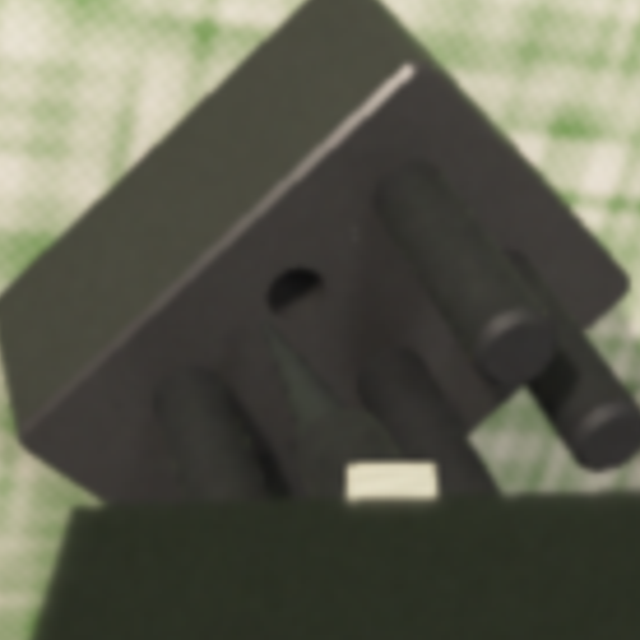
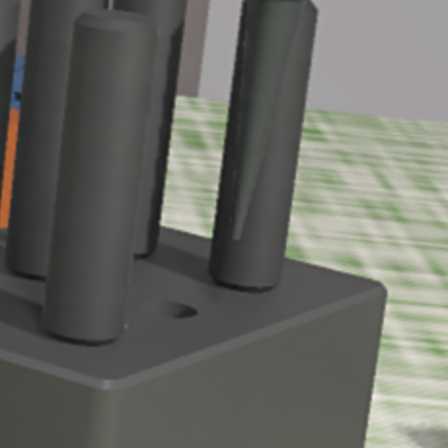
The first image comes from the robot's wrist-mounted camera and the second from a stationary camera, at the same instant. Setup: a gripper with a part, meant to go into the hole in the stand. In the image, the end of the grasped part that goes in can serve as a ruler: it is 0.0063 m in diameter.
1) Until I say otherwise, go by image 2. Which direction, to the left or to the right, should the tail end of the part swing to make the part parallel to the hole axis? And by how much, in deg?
2° left

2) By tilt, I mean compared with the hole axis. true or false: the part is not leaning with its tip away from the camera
false

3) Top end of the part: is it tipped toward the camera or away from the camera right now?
toward
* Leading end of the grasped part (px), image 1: (265, 324)
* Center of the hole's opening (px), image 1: (296, 294)
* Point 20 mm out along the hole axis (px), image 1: (344, 387)
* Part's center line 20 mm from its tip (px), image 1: (313, 404)
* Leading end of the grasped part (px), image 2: (234, 237)
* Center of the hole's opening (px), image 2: (167, 309)
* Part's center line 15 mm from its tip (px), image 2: (256, 113)
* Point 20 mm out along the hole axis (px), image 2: (188, 139)
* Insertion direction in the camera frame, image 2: [-0.11, 0.96, 0.27]
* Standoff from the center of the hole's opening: 9.4 mm
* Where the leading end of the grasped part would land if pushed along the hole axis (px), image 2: (223, 317)
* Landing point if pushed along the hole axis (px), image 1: (245, 282)
